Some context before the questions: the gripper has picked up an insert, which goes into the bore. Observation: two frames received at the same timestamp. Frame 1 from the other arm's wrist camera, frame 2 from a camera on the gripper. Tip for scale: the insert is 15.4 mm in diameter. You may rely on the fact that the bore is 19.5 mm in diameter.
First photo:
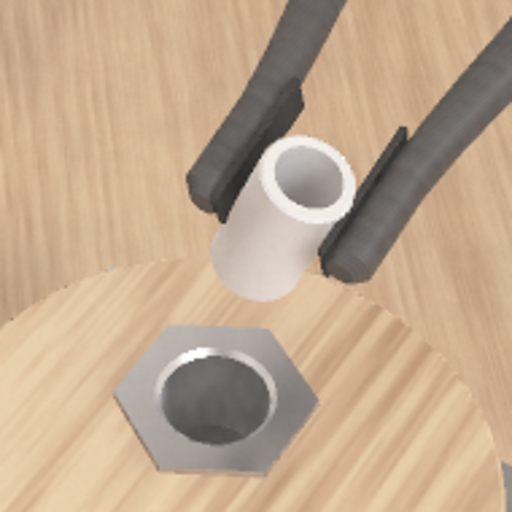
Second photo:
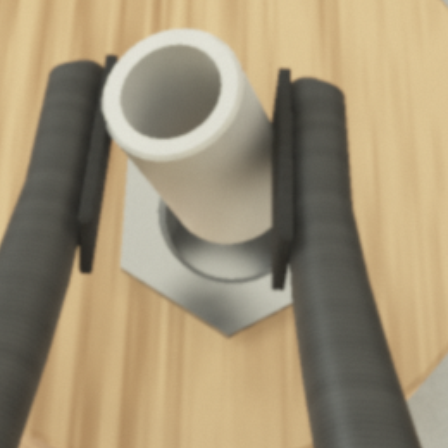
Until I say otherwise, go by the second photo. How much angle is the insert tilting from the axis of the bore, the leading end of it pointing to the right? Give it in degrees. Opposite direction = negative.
+18

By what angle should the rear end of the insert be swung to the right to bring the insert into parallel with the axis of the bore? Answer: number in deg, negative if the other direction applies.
+18

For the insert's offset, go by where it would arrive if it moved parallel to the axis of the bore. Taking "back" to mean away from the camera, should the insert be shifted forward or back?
back

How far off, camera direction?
8.0 mm too close to the camera.
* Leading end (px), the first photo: (255, 259)
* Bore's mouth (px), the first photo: (215, 395)
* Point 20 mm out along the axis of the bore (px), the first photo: (219, 324)
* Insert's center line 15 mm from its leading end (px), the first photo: (287, 211)
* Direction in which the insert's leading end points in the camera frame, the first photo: [-0.23, 0.40, 0.89]
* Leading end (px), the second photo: (231, 183)
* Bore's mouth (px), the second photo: (230, 212)
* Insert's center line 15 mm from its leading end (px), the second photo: (196, 130)
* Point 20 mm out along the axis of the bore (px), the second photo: (240, 156)
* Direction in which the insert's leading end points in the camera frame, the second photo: [0.32, 0.50, 0.81]
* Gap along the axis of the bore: 29.6 mm
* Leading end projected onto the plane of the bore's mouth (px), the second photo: (218, 263)
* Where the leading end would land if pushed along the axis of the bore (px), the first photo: (246, 369)
